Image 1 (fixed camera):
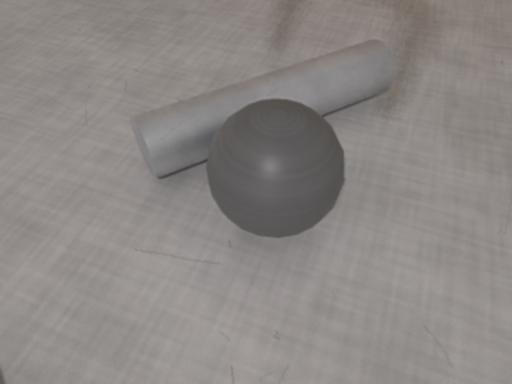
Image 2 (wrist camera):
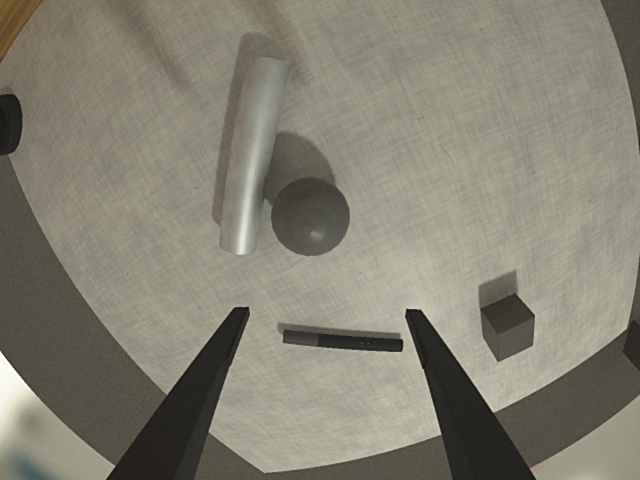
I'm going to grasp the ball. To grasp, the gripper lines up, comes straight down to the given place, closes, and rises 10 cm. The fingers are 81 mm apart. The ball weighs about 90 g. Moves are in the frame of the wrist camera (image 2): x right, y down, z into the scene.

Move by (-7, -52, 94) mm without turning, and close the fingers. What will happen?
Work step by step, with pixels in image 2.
Open fingertips: (267, 221) and (365, 221)
Their height above the table: 40 mm
Way in: clear.
The fingers overlap it by 26 mm from their tips.
Width at the pads: 63 mm
Once gripped, the pads press on it about 10° from head-on.
Weight: about 90 g
Center of mass: (310, 216), 2 mm horizontally from the middle of where it's gripped
The pads can hold that.
Answer: It's held firmly, and lifts cleanly.

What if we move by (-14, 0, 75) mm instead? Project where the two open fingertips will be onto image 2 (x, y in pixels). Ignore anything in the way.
(254, 287) and (360, 289)

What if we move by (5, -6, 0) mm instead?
(259, 300) and (415, 301)

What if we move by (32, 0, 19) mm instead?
(311, 303) and (446, 302)

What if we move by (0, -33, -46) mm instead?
(218, 250) and (443, 252)

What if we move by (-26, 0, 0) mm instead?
(203, 308) and (356, 314)

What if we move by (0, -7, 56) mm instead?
(267, 282) and (383, 283)

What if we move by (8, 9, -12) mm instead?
(261, 335) and (427, 335)

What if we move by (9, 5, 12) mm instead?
(270, 315) and (413, 315)
